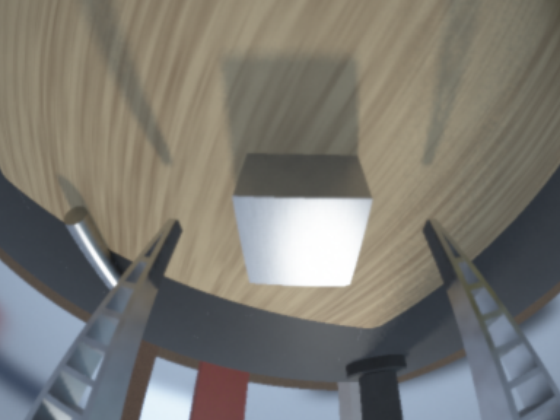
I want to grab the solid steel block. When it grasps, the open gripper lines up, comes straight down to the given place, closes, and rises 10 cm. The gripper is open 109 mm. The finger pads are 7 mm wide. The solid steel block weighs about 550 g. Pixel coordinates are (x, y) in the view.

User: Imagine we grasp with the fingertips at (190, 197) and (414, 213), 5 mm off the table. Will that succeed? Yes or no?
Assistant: Yes
